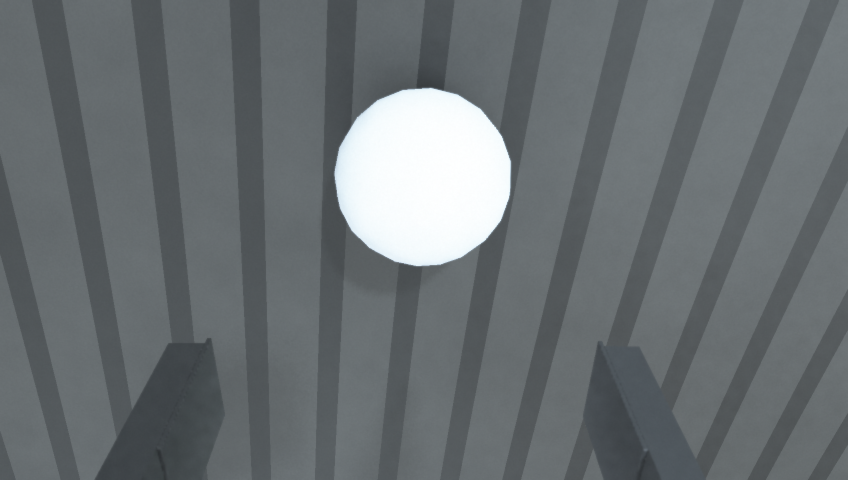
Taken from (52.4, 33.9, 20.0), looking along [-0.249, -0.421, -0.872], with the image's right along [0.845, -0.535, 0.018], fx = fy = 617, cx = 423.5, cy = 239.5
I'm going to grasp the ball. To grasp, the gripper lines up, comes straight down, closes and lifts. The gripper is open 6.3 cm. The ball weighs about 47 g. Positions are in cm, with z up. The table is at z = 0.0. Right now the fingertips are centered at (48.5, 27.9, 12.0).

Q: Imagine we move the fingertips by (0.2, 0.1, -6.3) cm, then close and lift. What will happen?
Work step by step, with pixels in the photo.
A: Open fingertips: (287, 203) and (532, 207)
Their height above the table: 5.7 cm
Way in: clear.
Between the pads: nothing. They close 0.4 cm short of it.
Answer: The fingers miss it, and close on air.
